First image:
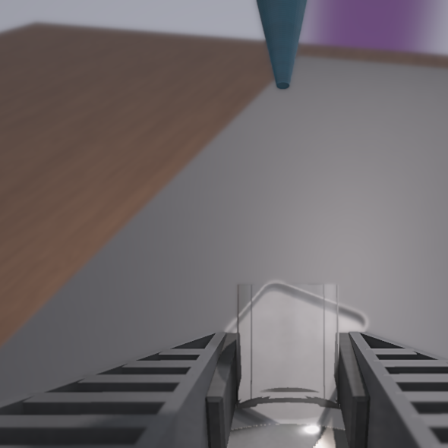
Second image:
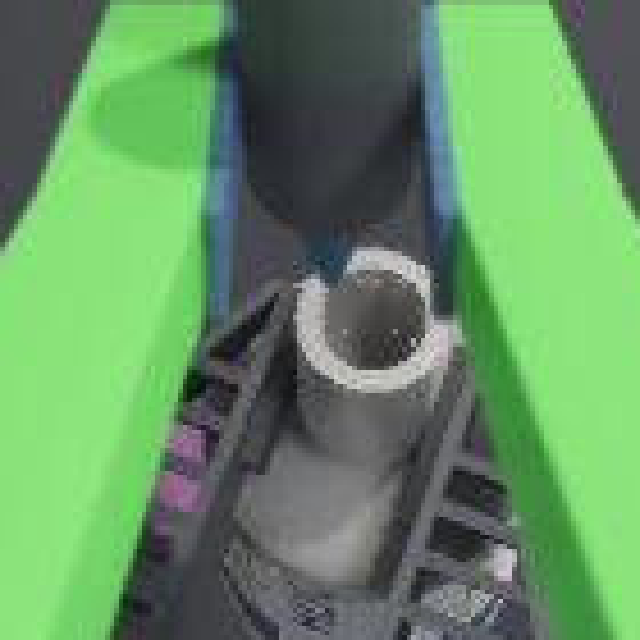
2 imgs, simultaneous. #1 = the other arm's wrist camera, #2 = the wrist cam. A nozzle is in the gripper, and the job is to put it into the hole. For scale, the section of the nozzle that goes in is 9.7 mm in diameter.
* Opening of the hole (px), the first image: (287, 284)
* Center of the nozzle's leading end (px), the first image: (282, 86)
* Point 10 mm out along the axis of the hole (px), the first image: (287, 222)
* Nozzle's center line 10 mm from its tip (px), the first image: (281, 16)
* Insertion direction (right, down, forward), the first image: [0.00, 1.00, -0.03]
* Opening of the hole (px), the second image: (372, 318)
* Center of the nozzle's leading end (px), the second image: (330, 279)
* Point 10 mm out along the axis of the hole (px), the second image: (374, 273)
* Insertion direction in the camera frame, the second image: [0.00, 0.66, 0.75]
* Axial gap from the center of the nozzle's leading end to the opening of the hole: 27.2 mm
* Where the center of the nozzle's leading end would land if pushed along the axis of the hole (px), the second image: (331, 405)
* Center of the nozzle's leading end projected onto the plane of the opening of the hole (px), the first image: (283, 283)
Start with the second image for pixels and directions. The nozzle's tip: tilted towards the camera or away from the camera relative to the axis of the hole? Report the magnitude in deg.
2 degrees towards
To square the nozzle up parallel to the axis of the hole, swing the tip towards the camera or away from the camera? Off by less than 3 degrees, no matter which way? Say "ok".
ok
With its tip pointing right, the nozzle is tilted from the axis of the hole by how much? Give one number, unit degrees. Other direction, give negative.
0
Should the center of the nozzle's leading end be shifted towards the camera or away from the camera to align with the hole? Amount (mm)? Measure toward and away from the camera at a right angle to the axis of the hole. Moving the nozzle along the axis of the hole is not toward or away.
9.8 mm away
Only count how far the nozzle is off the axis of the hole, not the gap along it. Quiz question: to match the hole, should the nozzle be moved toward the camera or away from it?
Away from it
